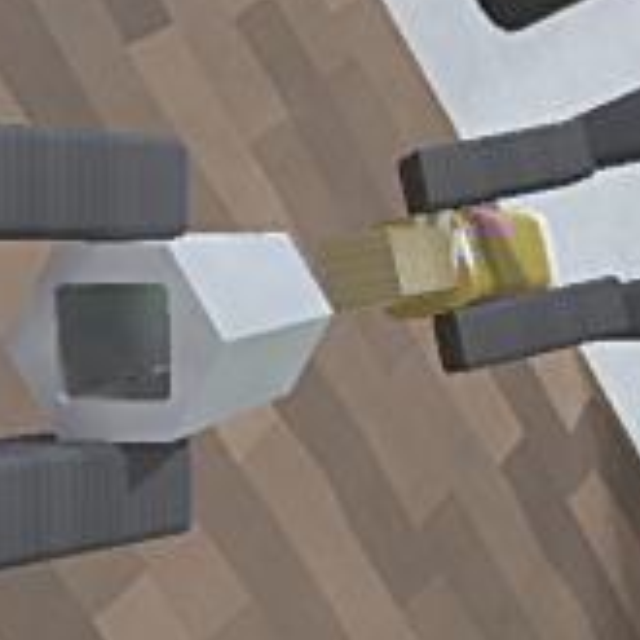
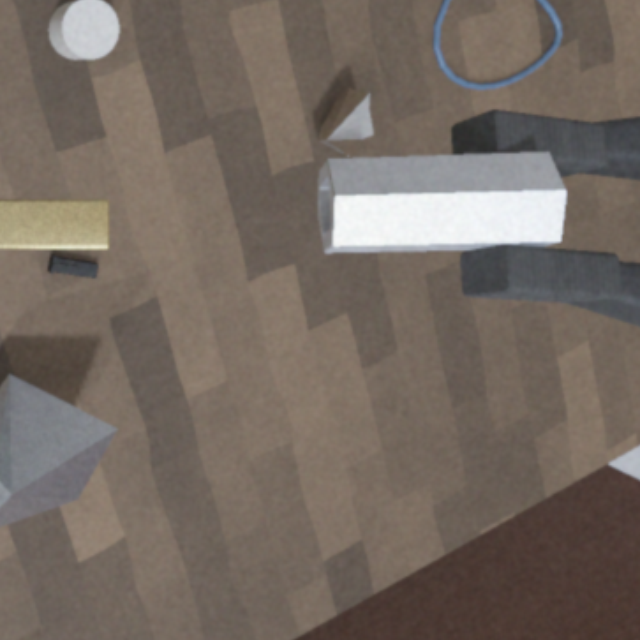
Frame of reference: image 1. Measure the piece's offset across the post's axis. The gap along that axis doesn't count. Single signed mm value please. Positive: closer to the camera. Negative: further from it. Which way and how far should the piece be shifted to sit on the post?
1
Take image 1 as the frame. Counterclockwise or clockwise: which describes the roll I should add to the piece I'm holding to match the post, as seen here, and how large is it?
Counterclockwise, 12°.
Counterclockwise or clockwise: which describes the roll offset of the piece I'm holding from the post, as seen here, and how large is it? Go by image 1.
Clockwise, 12°.
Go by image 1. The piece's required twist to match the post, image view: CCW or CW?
CCW
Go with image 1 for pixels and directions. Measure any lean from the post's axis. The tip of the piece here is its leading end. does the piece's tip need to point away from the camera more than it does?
no
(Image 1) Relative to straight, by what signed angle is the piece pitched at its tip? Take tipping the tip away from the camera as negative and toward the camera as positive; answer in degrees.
-3°
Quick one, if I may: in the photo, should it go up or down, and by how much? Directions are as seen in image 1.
Up, 3 mm
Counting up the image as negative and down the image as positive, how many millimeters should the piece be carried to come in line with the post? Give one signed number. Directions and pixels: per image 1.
-3 mm
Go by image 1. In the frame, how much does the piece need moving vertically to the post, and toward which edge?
3 mm, toward the top edge
